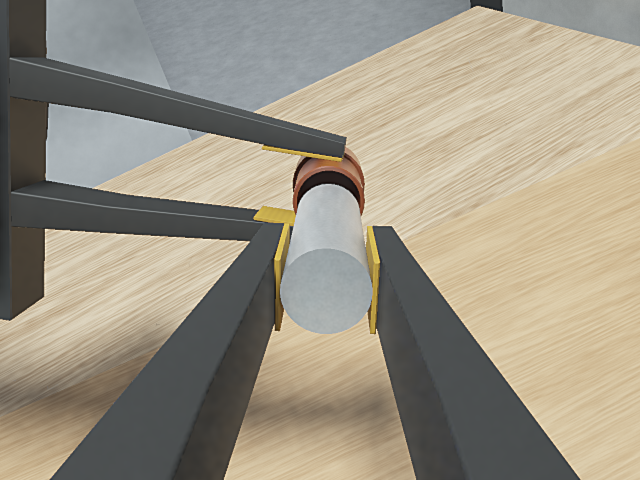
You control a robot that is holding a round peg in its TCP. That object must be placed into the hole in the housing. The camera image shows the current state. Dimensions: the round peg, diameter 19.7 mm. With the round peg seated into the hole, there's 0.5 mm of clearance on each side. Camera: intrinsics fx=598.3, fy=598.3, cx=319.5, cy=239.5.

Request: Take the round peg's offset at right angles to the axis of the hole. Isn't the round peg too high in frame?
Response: No
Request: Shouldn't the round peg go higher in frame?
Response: Yes
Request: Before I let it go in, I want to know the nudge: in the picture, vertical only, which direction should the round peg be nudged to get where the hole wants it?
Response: Up
